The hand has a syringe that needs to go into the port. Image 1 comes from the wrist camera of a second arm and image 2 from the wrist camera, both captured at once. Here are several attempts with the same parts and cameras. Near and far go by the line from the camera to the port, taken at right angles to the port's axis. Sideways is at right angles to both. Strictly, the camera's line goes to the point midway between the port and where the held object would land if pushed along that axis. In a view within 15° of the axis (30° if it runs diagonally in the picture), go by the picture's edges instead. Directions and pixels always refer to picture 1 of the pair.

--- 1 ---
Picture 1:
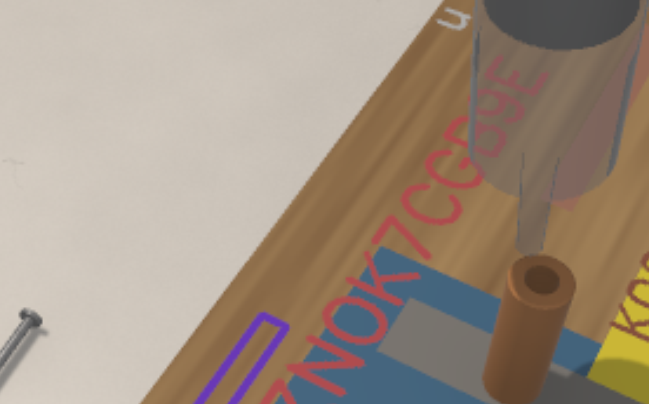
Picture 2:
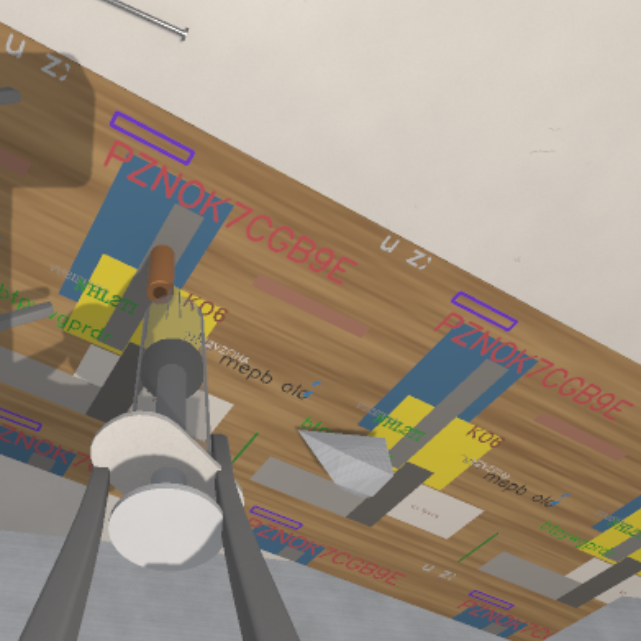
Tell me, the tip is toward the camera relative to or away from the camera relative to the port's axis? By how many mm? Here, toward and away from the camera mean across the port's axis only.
Away, 4.9 mm
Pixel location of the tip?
(529, 246)
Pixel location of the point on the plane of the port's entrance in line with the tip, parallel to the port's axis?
(528, 251)
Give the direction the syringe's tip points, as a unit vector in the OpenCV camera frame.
[0.09, 0.60, 0.80]

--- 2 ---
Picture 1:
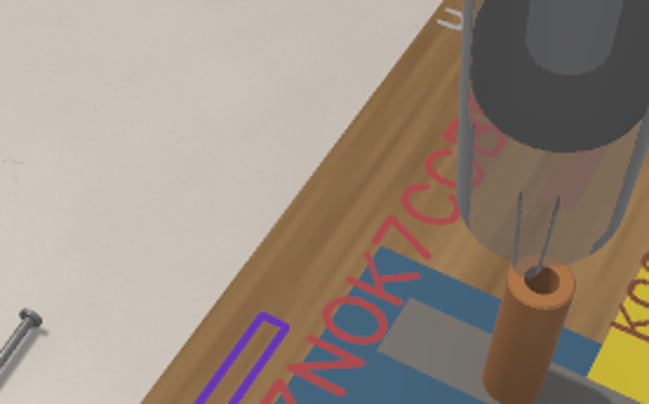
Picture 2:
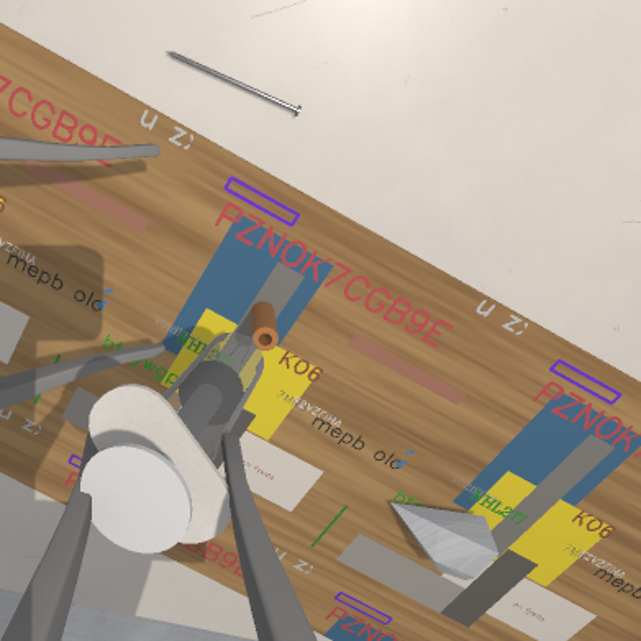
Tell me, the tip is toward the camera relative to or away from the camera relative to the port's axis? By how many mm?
Toward, 8.5 mm
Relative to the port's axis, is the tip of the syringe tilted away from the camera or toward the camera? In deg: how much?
Away, 15°
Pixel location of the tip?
(527, 264)
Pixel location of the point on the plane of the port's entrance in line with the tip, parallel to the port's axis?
(512, 317)
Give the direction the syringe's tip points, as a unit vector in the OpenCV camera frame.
[0.12, 0.39, 0.91]

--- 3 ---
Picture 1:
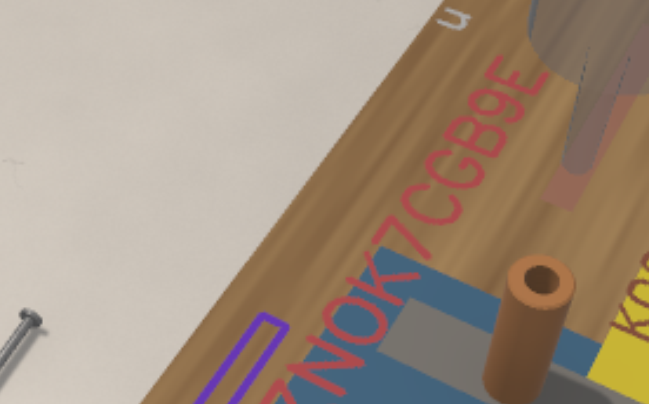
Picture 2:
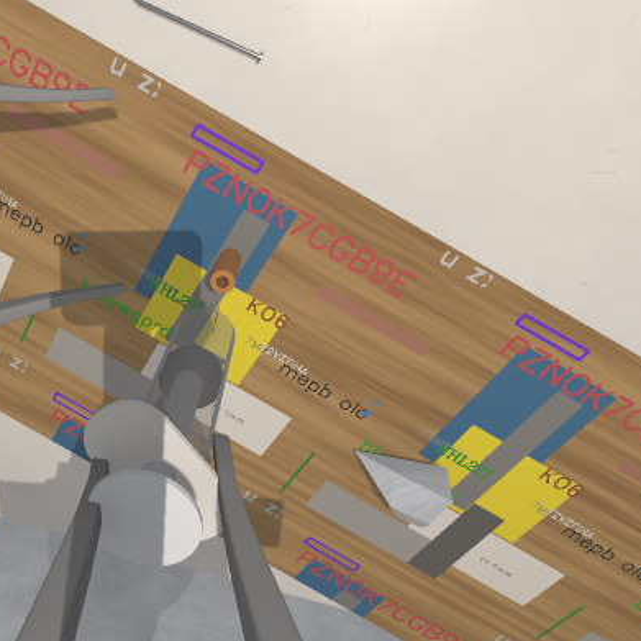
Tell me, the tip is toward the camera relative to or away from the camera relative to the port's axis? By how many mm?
0.0 mm
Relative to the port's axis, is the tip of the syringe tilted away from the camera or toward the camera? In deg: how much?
0°
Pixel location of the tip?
(576, 163)
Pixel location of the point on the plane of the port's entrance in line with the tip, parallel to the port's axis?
(542, 280)
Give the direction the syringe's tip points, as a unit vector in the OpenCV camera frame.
[0.01, 0.59, 0.80]
